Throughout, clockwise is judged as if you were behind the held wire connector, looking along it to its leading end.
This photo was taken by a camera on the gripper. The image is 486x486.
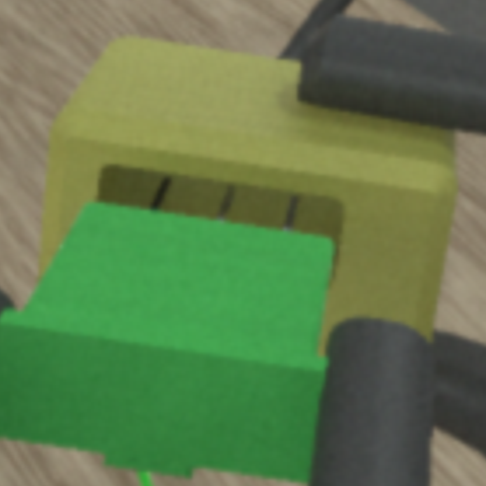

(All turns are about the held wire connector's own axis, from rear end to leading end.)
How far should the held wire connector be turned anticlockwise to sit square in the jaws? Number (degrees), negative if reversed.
+4
